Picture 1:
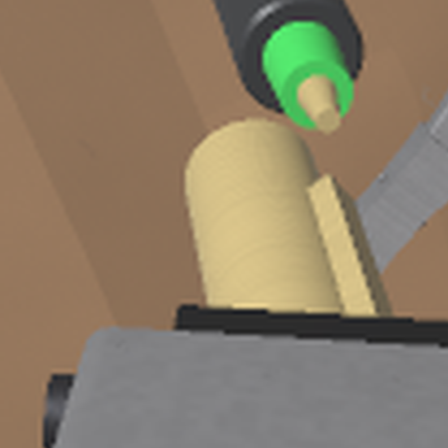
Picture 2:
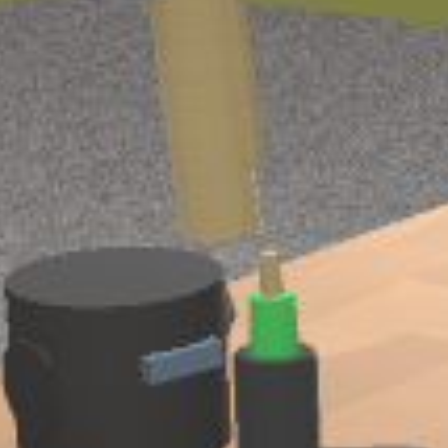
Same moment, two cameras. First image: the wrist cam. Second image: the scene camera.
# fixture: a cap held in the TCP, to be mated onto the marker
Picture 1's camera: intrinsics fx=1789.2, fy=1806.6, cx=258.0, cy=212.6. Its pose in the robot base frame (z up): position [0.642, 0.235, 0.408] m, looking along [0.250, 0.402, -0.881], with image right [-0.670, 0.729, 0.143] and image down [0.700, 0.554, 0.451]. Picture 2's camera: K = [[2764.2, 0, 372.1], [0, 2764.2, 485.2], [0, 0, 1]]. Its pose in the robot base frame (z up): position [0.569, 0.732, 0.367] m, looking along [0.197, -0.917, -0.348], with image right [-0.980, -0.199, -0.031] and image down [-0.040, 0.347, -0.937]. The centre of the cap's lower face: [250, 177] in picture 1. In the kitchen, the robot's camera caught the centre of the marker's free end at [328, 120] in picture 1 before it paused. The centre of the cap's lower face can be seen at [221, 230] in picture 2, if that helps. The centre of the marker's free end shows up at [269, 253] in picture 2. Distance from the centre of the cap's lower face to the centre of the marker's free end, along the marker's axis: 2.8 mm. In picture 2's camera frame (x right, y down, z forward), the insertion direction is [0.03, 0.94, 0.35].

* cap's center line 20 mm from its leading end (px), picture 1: [279, 290]
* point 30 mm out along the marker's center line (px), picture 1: [390, 263]
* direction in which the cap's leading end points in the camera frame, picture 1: [-0.14, -0.53, 0.84]
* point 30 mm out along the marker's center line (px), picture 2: [261, 72]
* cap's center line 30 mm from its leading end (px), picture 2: [197, 52]
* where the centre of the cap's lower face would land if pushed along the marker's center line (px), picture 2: [222, 247]
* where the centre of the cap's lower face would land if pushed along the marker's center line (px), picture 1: [246, 165]
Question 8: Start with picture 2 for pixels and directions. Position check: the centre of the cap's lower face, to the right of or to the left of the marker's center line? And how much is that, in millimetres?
left, 8 mm
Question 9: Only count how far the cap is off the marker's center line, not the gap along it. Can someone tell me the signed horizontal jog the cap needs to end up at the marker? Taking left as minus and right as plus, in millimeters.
+8 mm
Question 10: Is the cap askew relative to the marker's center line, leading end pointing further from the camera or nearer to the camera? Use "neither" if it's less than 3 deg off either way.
neither
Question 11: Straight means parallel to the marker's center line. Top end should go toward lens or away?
away
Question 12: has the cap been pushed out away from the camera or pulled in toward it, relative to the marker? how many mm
pushed out away from the camera, 5 mm
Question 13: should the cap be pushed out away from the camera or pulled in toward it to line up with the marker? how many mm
pulled in toward the camera, 5 mm
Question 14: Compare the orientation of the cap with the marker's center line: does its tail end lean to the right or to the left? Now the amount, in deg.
left, 4.6 deg
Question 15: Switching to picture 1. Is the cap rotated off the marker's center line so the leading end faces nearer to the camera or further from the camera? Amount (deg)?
nearer, 4.7 deg
